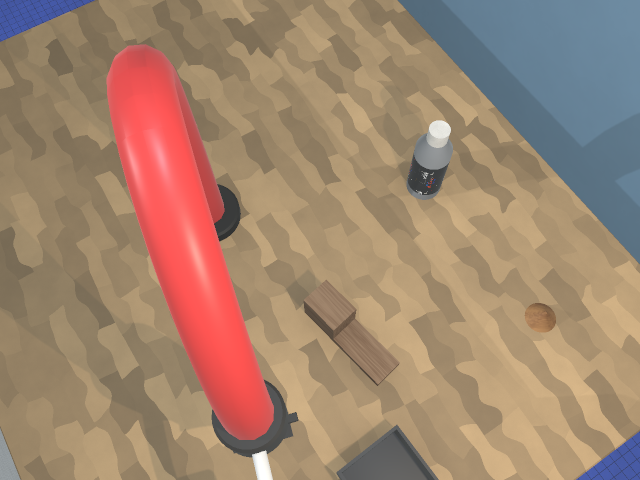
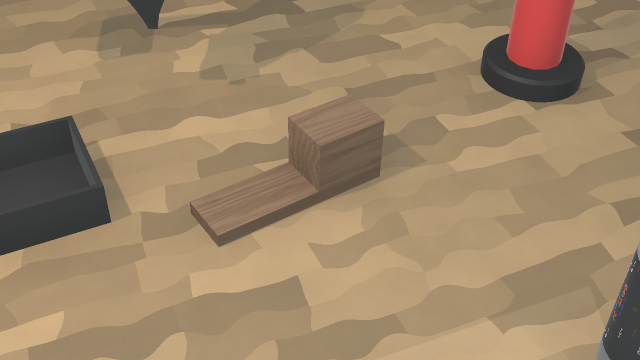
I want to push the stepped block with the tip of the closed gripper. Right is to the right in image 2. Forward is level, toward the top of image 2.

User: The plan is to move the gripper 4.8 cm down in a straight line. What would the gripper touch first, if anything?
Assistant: Nothing
